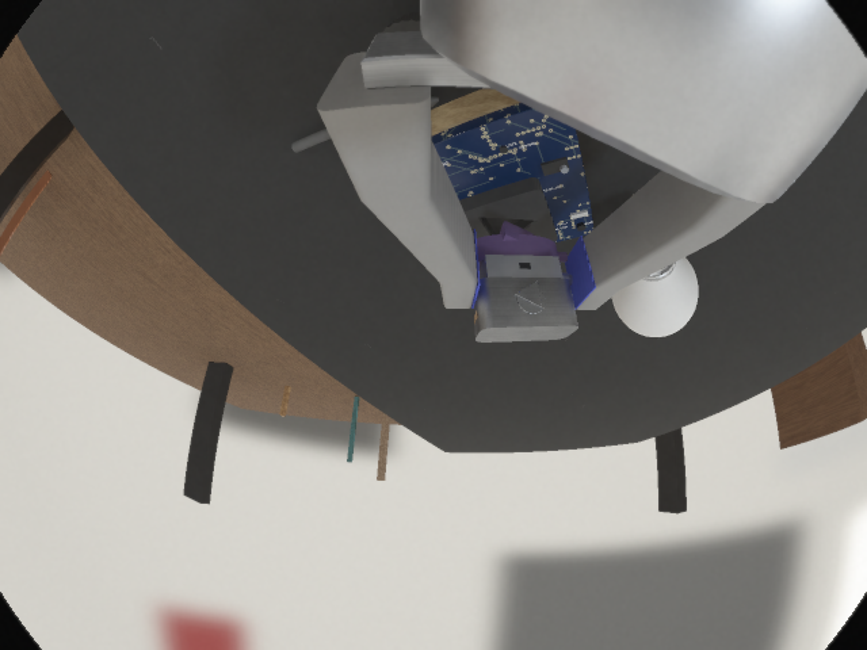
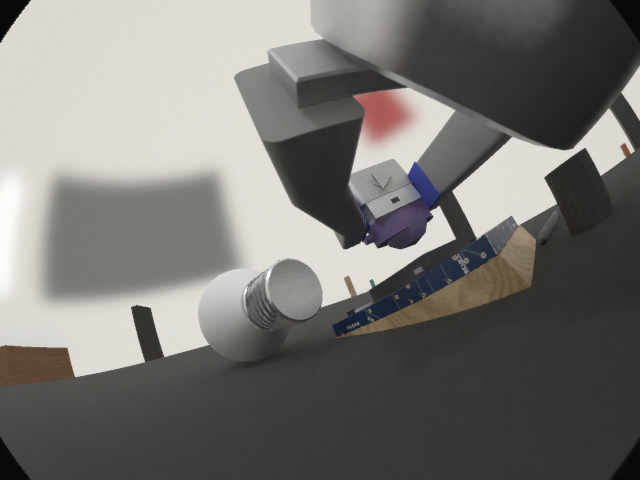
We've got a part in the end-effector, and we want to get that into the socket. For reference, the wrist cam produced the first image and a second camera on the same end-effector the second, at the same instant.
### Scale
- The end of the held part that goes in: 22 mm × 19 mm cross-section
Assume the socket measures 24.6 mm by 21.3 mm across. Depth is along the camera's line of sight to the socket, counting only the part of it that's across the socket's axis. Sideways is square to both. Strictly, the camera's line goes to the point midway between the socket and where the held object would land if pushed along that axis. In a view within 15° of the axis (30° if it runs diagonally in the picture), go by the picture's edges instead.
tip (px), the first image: (511, 231)
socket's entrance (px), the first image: (505, 229)
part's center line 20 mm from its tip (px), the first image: (518, 274)
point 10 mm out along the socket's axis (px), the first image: (508, 247)
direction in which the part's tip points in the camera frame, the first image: [-0.03, -0.95, 0.32]
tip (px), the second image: (414, 242)
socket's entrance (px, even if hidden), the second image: (415, 264)
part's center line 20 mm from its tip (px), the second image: (392, 210)
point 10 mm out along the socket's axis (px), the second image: (405, 248)
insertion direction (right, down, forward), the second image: [0.42, 0.84, -0.35]
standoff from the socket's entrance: 0.0089 m
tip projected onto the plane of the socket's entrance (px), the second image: (423, 257)
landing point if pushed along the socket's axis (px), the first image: (508, 215)
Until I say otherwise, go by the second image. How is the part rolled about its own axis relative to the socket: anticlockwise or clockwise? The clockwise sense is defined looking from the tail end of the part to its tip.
clockwise
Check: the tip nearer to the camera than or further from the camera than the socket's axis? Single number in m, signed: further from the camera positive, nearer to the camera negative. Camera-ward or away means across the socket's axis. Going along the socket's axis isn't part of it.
-0.0087
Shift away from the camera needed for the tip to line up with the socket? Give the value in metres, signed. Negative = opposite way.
0.0087
